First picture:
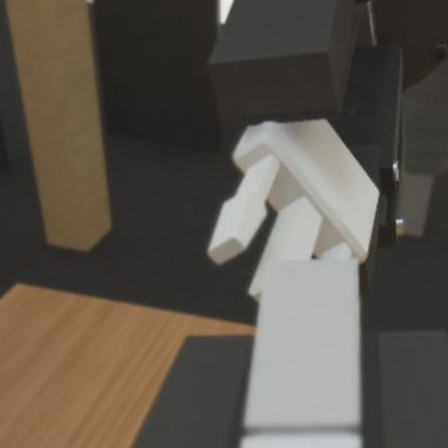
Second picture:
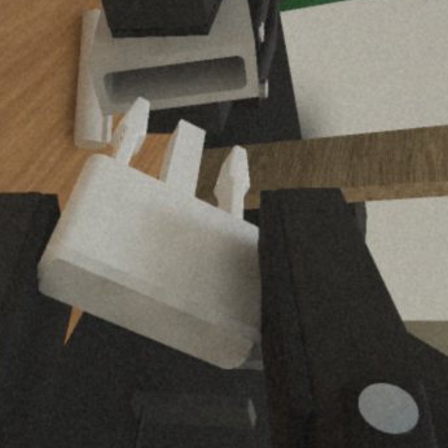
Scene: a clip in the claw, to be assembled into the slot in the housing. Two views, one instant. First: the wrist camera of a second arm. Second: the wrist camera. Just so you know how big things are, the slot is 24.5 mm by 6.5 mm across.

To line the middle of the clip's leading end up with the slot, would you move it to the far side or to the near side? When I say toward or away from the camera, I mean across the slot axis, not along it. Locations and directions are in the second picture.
Near side
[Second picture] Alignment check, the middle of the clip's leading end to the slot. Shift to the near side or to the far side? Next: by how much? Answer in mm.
Near side, 6.3 mm
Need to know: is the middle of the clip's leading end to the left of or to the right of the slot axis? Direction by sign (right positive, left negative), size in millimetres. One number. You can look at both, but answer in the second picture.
+2.2
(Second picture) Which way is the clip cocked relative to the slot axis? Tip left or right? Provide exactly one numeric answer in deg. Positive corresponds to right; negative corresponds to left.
+6
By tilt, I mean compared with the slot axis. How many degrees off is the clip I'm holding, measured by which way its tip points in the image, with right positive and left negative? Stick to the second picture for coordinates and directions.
6°
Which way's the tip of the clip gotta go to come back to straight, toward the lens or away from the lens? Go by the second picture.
Toward
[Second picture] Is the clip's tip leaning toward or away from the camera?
It's leaning away from the camera.
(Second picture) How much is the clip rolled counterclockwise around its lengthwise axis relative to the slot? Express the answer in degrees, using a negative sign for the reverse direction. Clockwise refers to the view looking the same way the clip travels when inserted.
-35
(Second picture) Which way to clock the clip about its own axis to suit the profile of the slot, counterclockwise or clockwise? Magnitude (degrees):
Counterclockwise, 35 degrees
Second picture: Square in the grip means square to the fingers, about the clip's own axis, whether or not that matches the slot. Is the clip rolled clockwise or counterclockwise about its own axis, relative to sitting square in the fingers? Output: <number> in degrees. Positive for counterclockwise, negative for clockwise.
-28
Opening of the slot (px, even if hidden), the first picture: [319, 342]
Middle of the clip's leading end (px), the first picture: [272, 298]
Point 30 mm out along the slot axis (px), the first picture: [325, 201]
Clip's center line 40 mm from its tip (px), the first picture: [321, 155]
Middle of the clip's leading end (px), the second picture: [187, 135]
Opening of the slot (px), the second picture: [175, 81]
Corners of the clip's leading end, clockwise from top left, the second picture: [138, 95], [247, 150], [232, 172], [126, 119]
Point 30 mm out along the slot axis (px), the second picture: [171, 195]
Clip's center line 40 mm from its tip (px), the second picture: [151, 299]
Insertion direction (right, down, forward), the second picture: [-0.01, -0.67, 0.74]
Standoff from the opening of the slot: 7.1 mm
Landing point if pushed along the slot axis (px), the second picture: [187, 112]
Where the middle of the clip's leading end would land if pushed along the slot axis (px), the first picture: [268, 337]
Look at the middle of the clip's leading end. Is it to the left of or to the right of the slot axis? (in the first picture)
Left
